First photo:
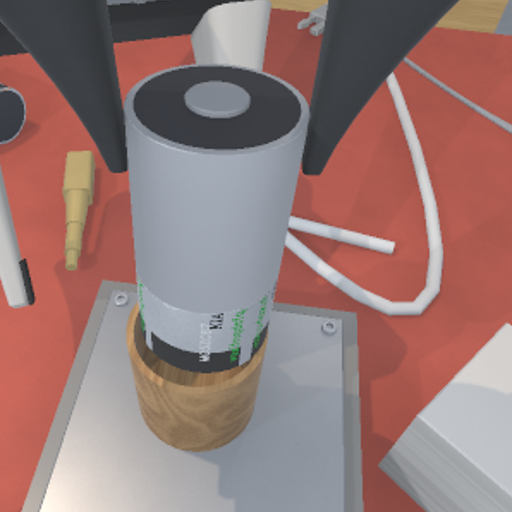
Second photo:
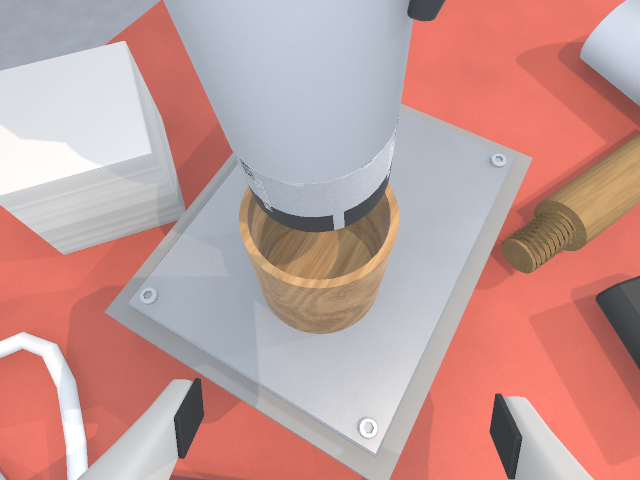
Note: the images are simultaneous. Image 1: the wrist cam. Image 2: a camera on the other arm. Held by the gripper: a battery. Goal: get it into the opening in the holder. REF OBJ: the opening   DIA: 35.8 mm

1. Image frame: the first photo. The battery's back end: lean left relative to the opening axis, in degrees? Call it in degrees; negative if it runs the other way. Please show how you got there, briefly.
Tip at (204, 320)
50 mm back along its center line: (214, 155)
If it were straight, that would be at (206, 171)
The difference has a component of 7.5 px right
At about 5.3 px/mm, that's 7.5 / 5.3 = 1.4 mm
Its back end leans asin(1.4 / 50) = 2° that way, so its tip points left
=> -2
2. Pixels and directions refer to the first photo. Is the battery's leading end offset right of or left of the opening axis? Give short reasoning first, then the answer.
Tip at (204, 320), opening at (196, 329)
Gap along the axis ≈ 12.0 mm
Pushed straight in, it lands at (203, 344)
Its miss has a component of 6.8 px right
Scale that way ≈ 3.57 px/mm
Offset = 6.8 / 3.57 = 1.9 mm
=> Right
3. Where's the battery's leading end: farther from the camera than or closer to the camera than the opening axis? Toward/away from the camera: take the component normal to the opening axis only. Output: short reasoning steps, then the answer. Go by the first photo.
The first photo: tip at (204, 320), opening at (196, 329)
The second photo: tip at (318, 167), opening at (318, 212)
Let g be the gap along the axis, d the offset away from the first photo's camera, and s the offset to the right in the first photo
s ≈ 1.9 mm
In the first photo it looks 2.3 mm out along the axis: 0.54 g + 0.84 d - 0.01 s = 2.3
In the second photo it looks 10.5 mm out along the axis: 0.49 g - 0.8 d + 0.33 s = 10.5
Solving: g = 12.0 mm, d = -5.0 mm
=> Closer
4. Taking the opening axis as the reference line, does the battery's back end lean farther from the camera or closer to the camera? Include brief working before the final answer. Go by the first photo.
If it were straight, the battery would be seen about 33° from end-on
It's seen about 39° from end-on
Its back end leans 39 - 33 = 6° farther from the camera, so its tip points closer to the camera
=> Farther
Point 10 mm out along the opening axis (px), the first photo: (196, 308)
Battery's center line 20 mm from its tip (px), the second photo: (310, 112)
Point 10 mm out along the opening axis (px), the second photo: (318, 191)
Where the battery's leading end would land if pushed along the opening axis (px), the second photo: (319, 194)
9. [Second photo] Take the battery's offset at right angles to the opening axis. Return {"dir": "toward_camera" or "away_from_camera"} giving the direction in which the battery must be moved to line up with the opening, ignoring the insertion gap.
{"dir": "toward_camera"}
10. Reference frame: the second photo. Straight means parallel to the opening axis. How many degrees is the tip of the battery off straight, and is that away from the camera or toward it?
5°, away from the camera
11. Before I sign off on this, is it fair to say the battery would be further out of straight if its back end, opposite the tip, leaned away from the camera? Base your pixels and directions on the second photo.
No
